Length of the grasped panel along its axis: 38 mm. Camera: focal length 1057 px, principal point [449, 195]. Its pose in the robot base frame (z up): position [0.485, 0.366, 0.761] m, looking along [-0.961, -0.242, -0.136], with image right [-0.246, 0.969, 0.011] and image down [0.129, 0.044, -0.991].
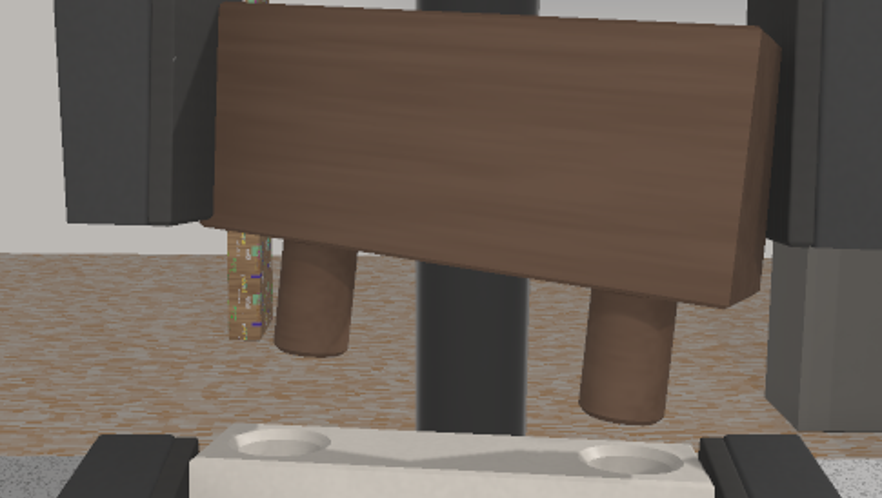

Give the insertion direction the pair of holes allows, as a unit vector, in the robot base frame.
[0.10, 0.01, -0.99]

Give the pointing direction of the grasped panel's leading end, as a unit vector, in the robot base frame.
[0.11, -0.07, -0.99]

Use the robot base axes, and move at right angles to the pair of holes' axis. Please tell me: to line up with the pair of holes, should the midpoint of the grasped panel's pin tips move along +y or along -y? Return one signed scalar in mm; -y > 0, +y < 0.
-1

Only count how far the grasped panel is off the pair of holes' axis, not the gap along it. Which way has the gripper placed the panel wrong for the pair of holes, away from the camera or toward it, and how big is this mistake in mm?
Away from the camera, 3 mm.

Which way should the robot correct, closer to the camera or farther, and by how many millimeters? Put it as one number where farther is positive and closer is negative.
-3 mm

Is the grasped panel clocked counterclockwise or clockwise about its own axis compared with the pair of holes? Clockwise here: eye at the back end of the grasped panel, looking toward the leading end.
clockwise

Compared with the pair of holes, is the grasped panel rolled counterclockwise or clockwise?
clockwise

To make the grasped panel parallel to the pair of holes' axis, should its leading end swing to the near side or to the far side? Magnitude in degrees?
1° to the near side

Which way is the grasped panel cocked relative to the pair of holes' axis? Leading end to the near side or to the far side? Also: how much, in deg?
1° to the far side

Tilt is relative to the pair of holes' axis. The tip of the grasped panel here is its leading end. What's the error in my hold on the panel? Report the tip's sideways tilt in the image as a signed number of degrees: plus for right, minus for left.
-4°

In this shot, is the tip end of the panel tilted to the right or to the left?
It's tilted to the left.

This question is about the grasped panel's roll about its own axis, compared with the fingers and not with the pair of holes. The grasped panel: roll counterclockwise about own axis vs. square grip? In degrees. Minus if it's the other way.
-21
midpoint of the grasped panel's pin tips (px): [454, 380]
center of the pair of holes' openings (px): [452, 450]
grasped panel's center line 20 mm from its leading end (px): [474, 195]
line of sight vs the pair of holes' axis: 74°
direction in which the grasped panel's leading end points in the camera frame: [-0.10, 0.99, 0.05]
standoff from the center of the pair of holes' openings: 7 mm
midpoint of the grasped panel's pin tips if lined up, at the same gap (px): [454, 387]
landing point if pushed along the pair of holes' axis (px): [453, 441]
